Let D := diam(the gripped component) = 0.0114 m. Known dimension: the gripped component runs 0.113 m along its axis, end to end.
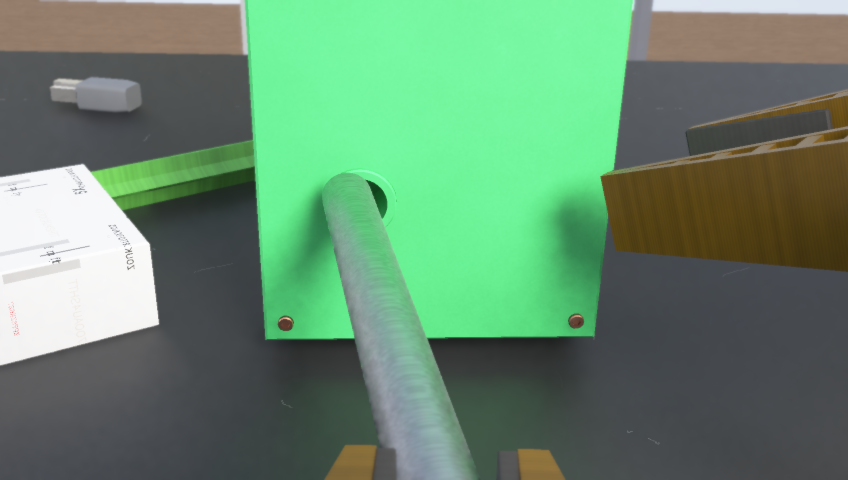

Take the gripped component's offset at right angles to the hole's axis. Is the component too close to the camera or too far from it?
Too close
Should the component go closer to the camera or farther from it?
Farther
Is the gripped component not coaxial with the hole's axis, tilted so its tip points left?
Yes
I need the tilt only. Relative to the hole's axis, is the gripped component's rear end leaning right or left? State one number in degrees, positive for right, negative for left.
8
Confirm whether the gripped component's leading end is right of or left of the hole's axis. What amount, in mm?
Left, 3 mm
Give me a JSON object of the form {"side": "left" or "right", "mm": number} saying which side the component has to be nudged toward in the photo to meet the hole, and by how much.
{"side": "right", "mm": 3}
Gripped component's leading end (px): (346, 195)
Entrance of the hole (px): (360, 204)
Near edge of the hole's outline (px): (361, 179)
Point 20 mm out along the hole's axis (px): (359, 239)
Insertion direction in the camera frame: [-0.05, -0.41, 0.91]
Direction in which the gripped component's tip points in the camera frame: [-0.19, -0.41, 0.89]
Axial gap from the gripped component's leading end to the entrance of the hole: 5 mm
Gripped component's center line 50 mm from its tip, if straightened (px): (338, 300)
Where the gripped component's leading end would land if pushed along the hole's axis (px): (347, 187)
